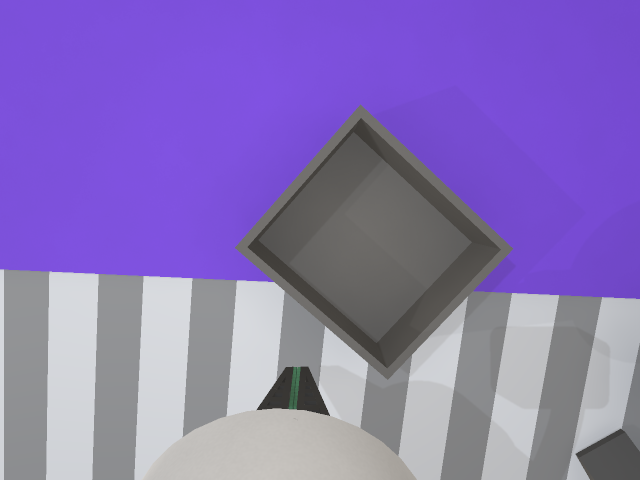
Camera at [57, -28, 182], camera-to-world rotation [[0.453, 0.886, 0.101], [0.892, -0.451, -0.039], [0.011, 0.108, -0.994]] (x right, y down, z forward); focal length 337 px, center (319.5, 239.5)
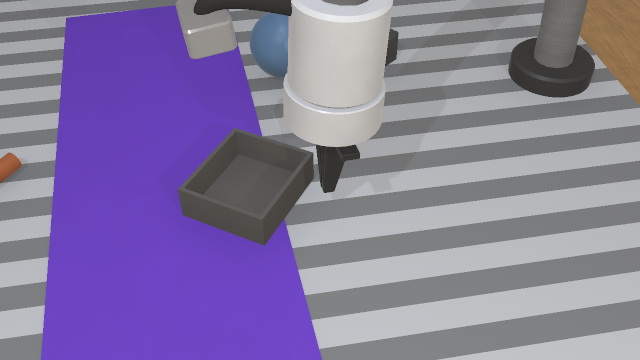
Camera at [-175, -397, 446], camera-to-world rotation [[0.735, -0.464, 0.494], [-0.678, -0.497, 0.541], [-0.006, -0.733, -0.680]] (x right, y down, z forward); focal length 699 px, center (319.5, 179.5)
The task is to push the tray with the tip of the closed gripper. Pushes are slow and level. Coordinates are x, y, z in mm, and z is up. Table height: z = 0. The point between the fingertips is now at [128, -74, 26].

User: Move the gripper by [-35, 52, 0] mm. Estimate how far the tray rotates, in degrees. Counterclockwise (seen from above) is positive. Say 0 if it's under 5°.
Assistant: 0
